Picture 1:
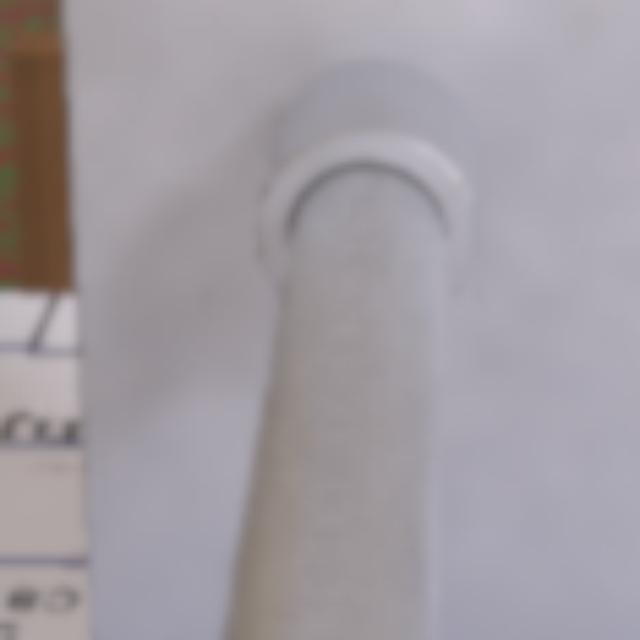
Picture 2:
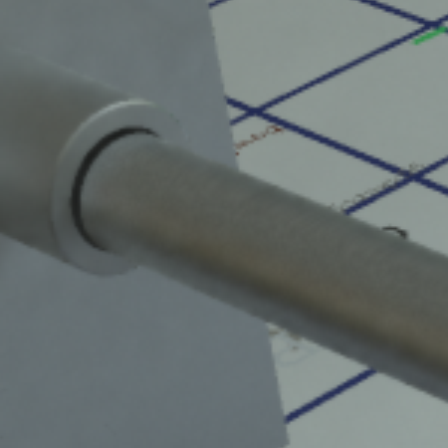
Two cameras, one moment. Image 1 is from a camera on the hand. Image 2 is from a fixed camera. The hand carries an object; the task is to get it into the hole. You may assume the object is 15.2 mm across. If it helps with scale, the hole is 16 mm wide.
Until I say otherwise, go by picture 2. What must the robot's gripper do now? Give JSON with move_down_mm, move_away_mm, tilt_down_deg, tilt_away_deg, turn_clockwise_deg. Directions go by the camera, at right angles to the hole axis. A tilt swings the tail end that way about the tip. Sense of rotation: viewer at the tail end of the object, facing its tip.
{"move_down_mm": -0.1, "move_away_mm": -0.3, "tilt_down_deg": 0, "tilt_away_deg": 0, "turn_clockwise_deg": 0}
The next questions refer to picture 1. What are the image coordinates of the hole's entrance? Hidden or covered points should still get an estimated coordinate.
(366, 234)
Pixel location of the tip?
(368, 240)
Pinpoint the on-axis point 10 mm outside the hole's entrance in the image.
(363, 268)
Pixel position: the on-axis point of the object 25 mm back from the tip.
(359, 330)
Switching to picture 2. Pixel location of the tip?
(131, 193)
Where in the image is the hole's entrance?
(124, 189)
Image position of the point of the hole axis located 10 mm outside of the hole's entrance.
(176, 211)
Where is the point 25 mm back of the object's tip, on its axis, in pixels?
(264, 250)
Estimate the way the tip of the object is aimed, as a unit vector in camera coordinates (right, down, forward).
[-0.76, -0.30, 0.58]
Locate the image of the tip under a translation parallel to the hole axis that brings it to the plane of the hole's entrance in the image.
(125, 191)
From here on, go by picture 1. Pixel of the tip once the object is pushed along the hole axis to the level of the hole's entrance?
(368, 237)
